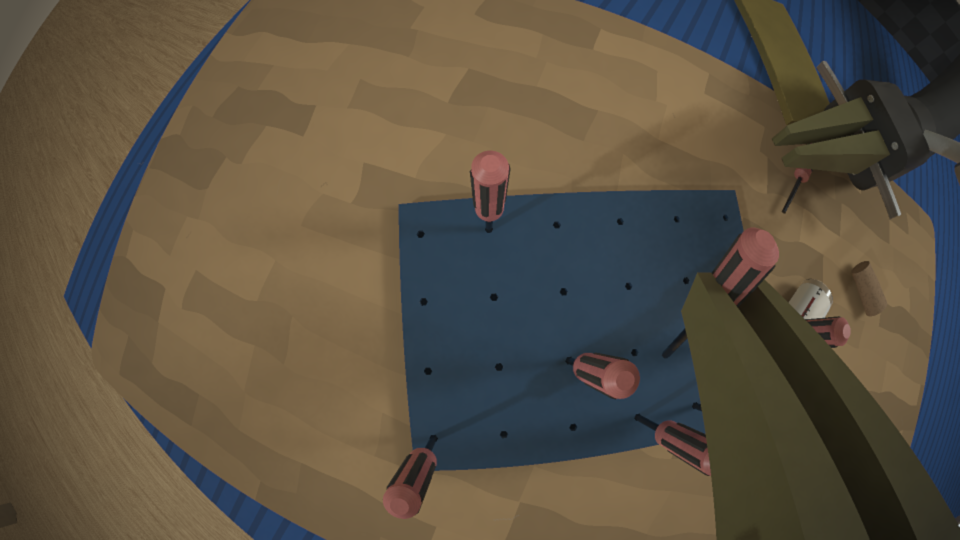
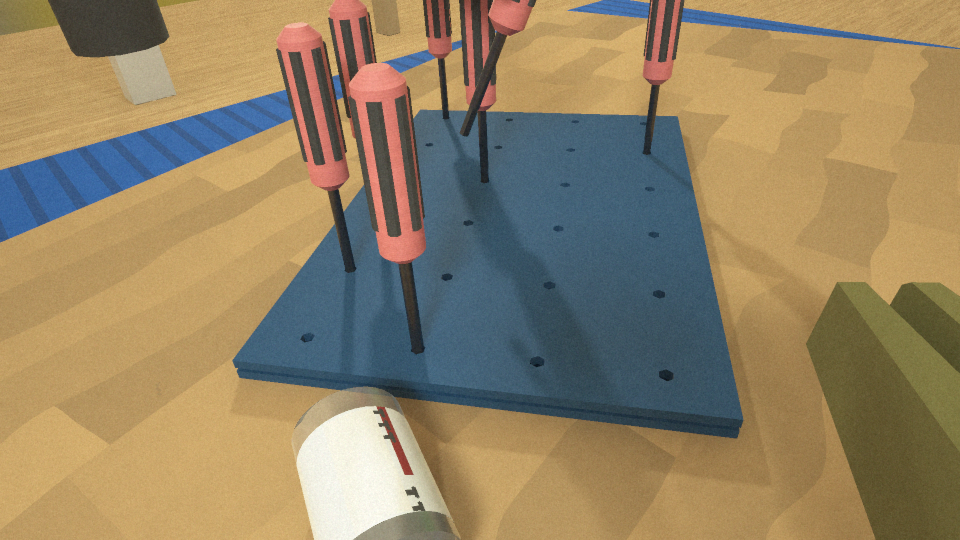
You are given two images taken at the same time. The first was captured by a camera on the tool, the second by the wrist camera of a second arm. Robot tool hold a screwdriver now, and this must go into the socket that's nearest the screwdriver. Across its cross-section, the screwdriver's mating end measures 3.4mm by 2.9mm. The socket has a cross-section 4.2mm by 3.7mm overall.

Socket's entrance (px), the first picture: x=634, y=352
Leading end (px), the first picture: x=665, y=355
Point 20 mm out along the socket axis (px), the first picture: x=650, y=354
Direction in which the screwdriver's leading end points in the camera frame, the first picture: [0.08, 0.53, 0.85]
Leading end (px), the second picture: x=463, y=134
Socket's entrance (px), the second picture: x=468, y=223
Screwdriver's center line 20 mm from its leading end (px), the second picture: x=485, y=78
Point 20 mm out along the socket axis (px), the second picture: x=464, y=173
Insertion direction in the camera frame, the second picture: [0.05, 0.81, 0.59]
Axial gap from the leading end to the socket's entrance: 35 mm
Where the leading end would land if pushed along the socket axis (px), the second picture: x=469, y=223
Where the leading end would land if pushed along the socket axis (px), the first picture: x=634, y=351

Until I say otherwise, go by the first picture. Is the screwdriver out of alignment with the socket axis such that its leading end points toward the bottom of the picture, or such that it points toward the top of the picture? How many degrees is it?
21° down

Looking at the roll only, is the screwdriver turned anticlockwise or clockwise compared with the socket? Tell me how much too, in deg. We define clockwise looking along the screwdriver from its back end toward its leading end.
Can't tell exactly from this view: probably between 32° clockwise and 6° anticlockwise. I'd look again from closer, or from another side.

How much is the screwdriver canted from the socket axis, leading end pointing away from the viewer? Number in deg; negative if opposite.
9

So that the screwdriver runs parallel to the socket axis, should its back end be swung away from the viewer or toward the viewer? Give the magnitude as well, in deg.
9° away

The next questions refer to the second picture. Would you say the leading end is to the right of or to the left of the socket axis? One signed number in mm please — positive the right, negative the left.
1

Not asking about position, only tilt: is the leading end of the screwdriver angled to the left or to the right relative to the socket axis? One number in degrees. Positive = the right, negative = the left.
-23

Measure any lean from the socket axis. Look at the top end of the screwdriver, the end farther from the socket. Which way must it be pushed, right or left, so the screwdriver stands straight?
Left
